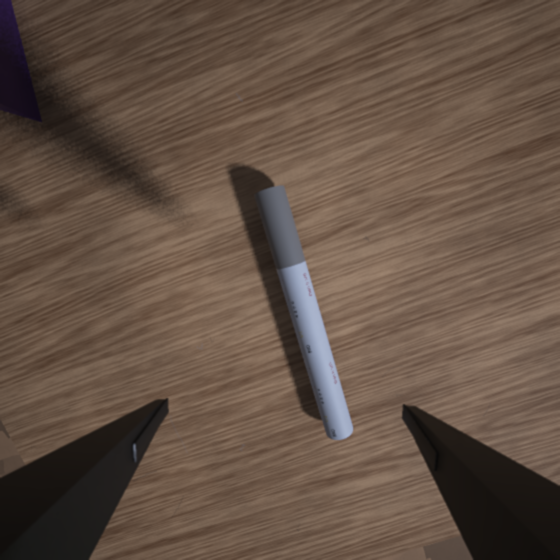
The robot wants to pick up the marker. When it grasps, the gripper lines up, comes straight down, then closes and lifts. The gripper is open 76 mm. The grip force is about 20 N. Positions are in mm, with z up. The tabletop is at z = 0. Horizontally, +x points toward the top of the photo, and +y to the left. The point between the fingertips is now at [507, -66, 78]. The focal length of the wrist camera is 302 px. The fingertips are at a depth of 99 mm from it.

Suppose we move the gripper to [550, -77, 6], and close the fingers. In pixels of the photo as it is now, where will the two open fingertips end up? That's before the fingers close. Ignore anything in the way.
[234, 258] and [376, 260]

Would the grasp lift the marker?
Yes

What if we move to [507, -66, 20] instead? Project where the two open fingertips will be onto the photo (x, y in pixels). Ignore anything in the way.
[211, 342] and [359, 346]

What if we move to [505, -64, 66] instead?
[174, 392] and [382, 397]

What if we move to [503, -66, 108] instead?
[117, 496] and [452, 507]

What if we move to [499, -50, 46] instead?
[160, 383] and [334, 387]

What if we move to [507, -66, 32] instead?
[205, 351] and [365, 354]

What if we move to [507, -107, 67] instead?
[291, 389] and [505, 394]

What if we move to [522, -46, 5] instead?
[181, 307] and [318, 310]

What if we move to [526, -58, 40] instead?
[181, 319] and [354, 322]
